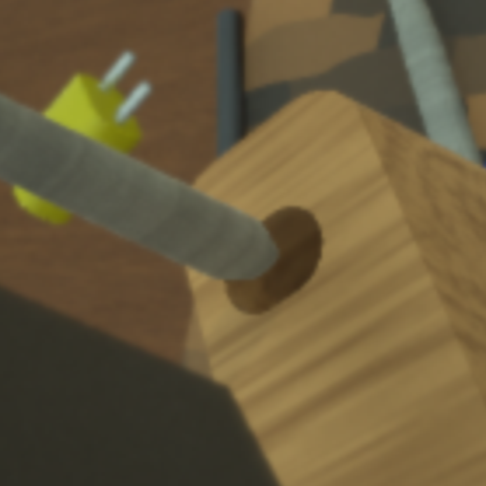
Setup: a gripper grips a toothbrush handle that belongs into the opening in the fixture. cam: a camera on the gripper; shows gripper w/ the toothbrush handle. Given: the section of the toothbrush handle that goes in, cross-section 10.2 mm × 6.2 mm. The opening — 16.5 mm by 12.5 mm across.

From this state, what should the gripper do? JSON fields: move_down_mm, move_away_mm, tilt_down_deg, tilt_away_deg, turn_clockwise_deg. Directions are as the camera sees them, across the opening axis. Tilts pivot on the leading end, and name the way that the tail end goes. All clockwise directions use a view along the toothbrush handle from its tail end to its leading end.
{"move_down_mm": -0.7, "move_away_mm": 1.7, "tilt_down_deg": 0, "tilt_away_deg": -2, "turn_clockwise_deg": 1}
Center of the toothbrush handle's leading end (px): (260,260)
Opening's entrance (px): (271,260)
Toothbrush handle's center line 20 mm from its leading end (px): (131,199)
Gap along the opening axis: 2.9 mm
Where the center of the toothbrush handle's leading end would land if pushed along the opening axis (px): (278,269)
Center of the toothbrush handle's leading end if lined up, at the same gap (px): (253,251)
